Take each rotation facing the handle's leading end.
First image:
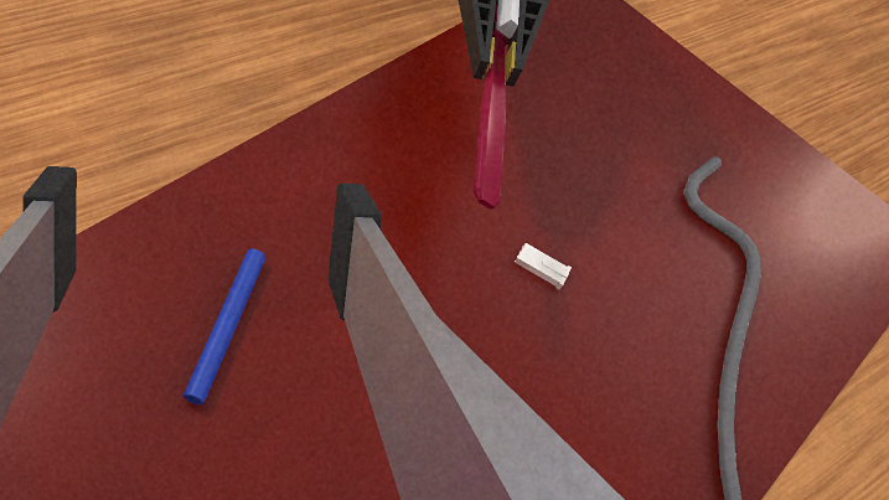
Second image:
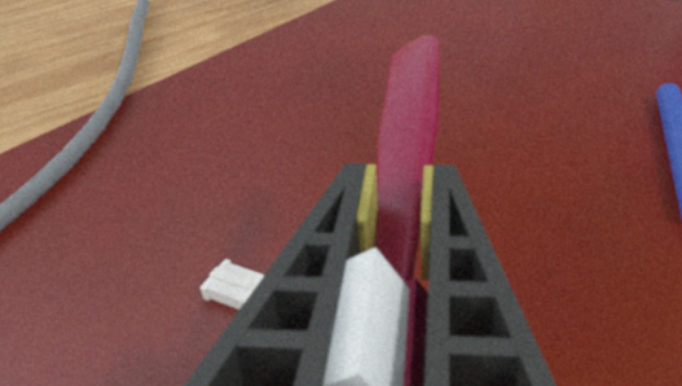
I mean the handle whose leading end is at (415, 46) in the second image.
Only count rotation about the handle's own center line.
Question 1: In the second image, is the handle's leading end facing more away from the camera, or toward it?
Away

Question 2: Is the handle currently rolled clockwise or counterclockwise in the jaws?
Clockwise

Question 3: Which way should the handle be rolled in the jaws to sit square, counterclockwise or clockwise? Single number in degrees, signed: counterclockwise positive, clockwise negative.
+31.1
